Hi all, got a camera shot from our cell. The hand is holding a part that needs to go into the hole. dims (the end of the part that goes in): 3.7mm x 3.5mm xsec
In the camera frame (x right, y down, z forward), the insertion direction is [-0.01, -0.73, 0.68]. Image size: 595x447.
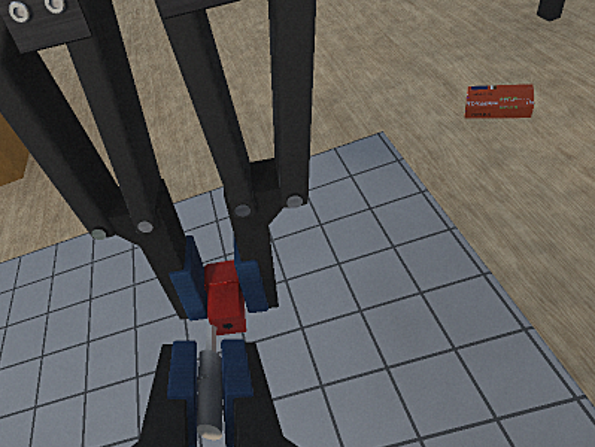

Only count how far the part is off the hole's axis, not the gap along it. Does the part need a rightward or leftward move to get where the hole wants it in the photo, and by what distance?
Rightward, 6.0 mm

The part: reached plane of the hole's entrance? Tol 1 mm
Yes

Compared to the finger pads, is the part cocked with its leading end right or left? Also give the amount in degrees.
Right, 2°
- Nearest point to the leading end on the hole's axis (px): [227, 327]

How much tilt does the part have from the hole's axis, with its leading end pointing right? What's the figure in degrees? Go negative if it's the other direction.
1
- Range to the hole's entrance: 16.2 cm
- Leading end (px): [211, 327]

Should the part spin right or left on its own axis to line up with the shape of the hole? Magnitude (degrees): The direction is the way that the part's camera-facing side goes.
Unclear from this view: somewhere between 3° left and 66° right. I'd look again from closer, or from another side.
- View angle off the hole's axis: 61°
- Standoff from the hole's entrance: 0.4 mm

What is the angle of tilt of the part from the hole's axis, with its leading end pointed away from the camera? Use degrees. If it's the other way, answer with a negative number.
10

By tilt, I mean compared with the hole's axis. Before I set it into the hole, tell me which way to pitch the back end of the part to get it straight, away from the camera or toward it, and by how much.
Away from the camera by 10°
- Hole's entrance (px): [227, 326]
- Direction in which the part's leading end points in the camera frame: [0.02, -0.61, 0.79]
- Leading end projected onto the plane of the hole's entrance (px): [211, 326]
